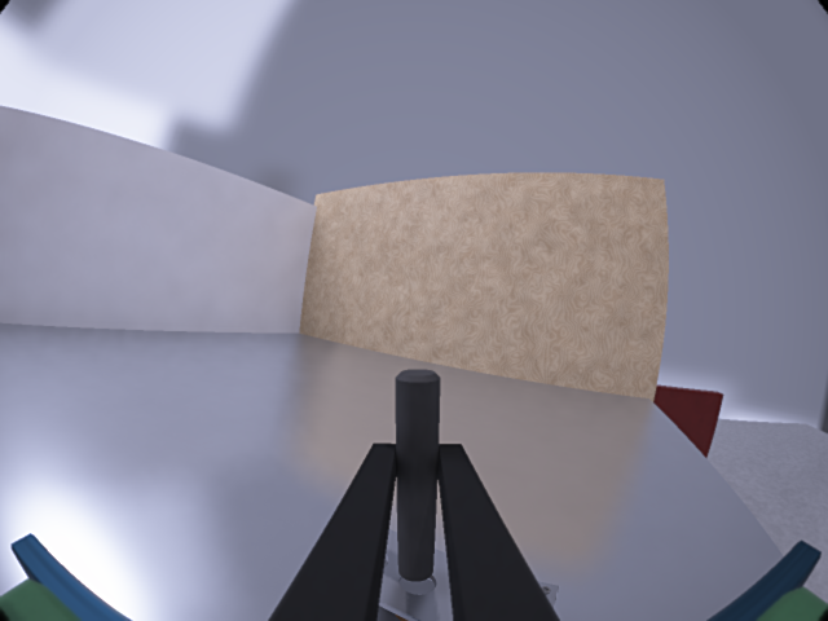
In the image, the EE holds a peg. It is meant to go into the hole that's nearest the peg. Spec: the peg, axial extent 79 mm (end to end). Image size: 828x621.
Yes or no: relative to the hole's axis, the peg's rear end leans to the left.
yes

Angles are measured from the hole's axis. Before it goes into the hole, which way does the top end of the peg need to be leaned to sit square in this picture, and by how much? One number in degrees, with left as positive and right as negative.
-7°

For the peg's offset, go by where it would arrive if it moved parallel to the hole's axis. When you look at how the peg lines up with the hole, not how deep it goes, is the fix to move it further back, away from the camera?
No

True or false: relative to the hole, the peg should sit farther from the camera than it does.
False
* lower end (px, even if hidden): (415, 572)
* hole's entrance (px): (417, 581)
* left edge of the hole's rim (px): (399, 578)
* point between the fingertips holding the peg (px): (417, 457)
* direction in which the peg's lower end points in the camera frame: [-0.01, 1.00, 0.00]
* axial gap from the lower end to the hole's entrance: 3.5 mm
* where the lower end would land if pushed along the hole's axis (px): (414, 577)
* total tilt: 7°
